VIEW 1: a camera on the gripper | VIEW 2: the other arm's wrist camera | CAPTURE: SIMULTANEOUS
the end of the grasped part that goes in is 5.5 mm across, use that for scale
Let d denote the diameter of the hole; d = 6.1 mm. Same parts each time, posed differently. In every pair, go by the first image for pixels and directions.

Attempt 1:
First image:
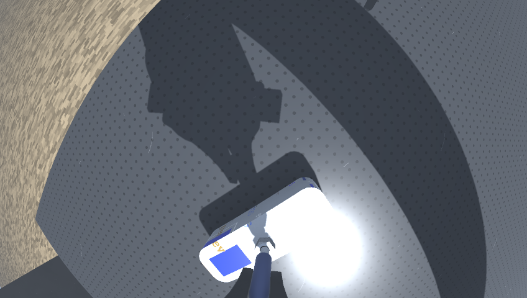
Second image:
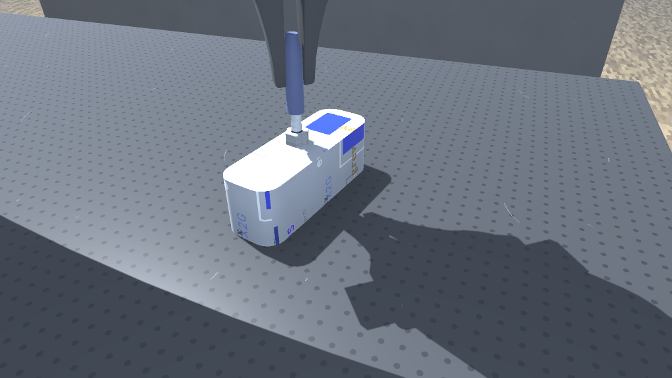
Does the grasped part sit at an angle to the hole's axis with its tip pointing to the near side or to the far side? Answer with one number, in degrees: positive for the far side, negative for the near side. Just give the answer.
0
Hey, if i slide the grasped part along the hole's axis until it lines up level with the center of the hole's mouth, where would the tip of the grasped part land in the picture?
(264,249)
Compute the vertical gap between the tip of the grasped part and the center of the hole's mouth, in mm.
0.2

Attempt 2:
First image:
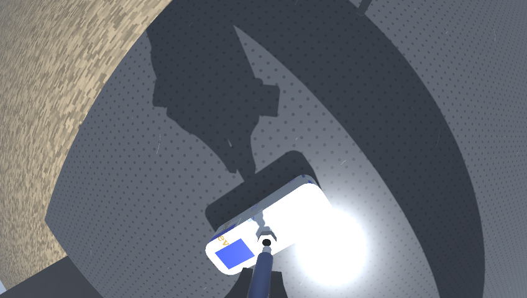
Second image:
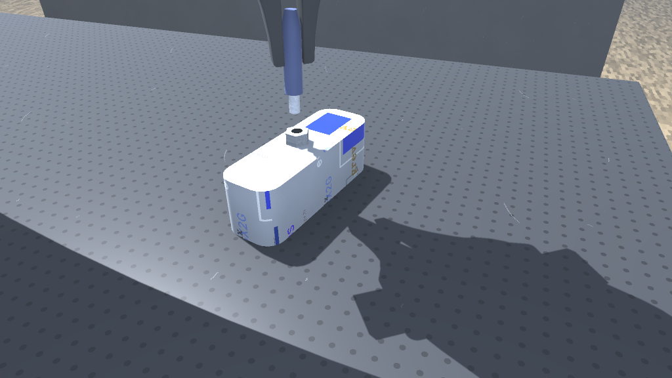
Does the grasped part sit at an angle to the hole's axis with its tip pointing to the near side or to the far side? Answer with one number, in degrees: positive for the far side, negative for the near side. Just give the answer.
-2
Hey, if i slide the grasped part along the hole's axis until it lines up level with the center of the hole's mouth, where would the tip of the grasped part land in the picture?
(268,241)
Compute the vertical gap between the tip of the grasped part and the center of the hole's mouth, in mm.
10.8

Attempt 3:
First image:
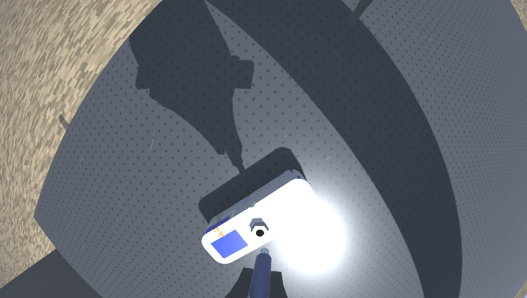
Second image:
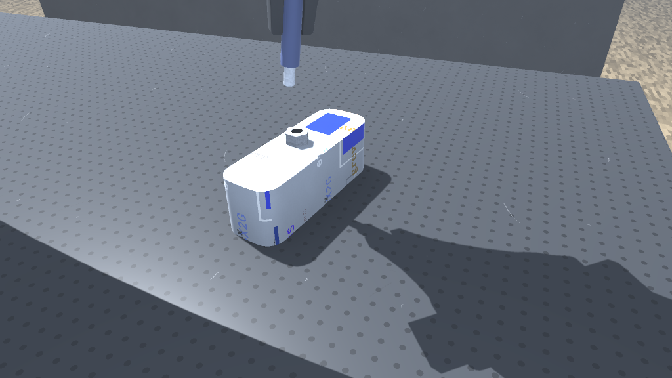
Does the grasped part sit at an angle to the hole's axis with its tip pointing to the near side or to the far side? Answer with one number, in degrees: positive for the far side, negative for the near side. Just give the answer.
5
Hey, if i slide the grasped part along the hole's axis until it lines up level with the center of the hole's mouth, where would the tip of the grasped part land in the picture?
(264,232)
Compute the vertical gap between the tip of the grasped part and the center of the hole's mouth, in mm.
25.8

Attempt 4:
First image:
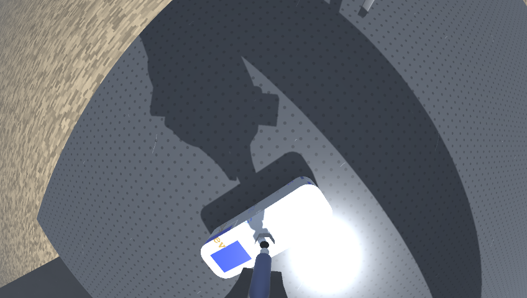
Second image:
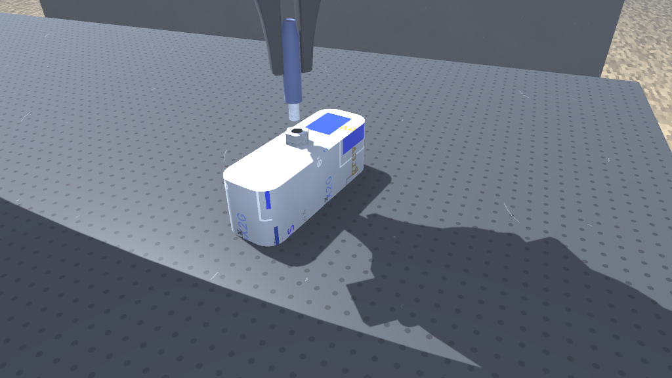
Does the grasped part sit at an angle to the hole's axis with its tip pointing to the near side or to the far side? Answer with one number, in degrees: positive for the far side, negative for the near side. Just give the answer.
0
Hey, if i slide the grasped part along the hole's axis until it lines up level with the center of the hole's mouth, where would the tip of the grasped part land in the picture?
(265,246)
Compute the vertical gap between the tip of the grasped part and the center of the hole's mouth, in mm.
5.7
